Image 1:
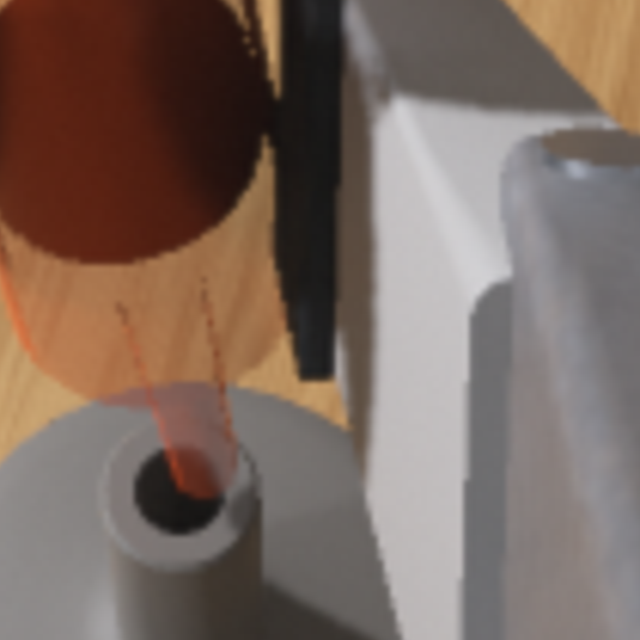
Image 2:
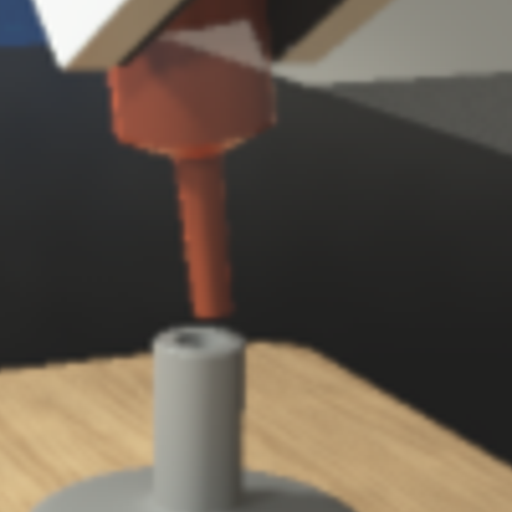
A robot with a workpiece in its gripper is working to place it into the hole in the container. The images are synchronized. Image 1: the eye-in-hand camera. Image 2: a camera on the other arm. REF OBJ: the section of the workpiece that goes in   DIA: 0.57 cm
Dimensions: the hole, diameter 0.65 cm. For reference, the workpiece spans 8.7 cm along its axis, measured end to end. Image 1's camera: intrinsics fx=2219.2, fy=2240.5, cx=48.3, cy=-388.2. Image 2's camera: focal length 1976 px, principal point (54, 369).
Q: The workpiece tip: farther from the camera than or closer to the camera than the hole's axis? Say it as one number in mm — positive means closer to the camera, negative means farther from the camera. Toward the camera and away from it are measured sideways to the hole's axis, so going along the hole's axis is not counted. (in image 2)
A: -1.3
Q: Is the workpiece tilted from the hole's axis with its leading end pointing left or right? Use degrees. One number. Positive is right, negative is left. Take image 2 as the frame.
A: 7
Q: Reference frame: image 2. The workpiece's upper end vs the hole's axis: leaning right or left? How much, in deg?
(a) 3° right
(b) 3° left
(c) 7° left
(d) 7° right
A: c
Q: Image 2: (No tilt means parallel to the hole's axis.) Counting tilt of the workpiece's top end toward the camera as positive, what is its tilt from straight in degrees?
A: 2°
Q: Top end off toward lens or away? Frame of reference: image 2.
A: toward
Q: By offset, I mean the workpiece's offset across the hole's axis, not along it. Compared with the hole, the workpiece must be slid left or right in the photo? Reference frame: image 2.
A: Left
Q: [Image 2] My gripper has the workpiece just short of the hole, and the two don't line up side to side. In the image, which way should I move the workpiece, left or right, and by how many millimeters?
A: Left, 1.5 mm
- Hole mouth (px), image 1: (179, 489)
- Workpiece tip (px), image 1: (206, 466)
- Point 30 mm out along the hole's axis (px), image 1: (159, 254)
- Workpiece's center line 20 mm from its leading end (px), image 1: (162, 298)
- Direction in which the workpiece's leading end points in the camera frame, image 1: [0.18, 0.77, 0.62]
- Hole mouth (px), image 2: (200, 339)
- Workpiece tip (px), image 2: (213, 311)
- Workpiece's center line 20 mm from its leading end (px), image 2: (198, 153)
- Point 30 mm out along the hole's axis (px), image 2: (206, 97)
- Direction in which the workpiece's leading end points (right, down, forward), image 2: [0.12, 0.94, 0.32]
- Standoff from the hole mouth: 3.3 mm
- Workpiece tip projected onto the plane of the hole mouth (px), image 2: (212, 337)
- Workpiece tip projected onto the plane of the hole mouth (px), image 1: (208, 489)
